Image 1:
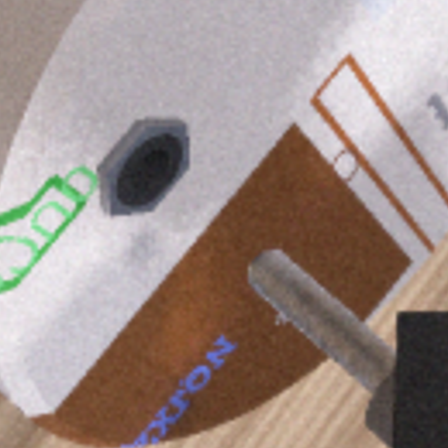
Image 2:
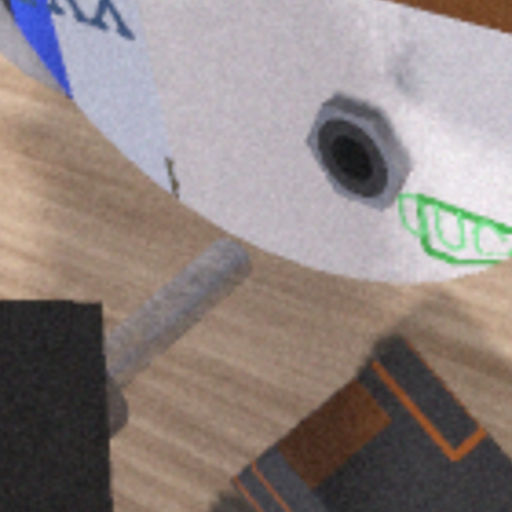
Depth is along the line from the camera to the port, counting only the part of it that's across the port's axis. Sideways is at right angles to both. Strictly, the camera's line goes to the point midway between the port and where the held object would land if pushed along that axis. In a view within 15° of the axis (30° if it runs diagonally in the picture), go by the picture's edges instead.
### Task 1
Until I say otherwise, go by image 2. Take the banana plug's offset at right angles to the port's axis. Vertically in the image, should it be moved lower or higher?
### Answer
Higher
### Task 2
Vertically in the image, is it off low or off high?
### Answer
Low
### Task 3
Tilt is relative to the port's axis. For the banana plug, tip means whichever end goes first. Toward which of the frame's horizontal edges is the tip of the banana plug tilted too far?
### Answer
Toward the top edge
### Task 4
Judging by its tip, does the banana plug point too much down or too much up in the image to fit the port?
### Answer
up
